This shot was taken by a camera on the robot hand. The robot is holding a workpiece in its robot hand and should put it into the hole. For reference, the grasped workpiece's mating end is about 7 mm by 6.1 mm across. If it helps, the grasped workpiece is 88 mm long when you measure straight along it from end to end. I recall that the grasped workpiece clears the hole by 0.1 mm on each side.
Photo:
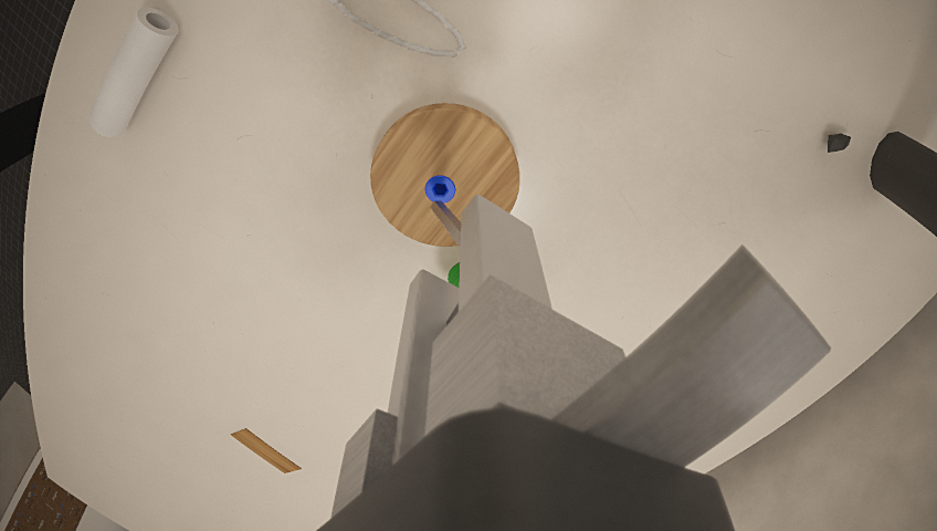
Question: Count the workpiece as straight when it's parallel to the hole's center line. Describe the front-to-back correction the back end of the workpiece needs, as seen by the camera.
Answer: Leaning away from the camera
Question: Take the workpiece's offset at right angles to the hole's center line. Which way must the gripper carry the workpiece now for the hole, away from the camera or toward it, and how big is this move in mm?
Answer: Toward the camera, 3.1 mm.
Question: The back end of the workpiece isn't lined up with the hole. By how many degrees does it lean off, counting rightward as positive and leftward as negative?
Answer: +13°
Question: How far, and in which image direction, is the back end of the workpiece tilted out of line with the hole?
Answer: 13° to the right
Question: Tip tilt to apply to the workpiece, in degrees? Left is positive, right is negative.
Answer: -13°
